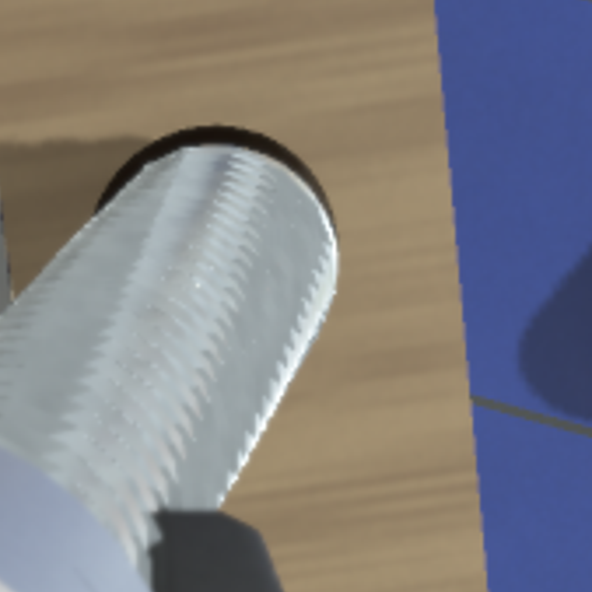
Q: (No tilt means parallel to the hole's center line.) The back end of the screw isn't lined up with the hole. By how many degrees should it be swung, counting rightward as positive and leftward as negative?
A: +15°

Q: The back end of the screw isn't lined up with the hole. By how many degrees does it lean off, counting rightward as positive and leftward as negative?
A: -15°

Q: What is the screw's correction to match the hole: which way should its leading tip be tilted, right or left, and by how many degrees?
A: Left, 15 degrees

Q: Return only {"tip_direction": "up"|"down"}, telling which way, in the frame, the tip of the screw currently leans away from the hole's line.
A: {"tip_direction": "up"}

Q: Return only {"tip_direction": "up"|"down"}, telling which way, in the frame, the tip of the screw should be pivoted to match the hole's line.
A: {"tip_direction": "down"}
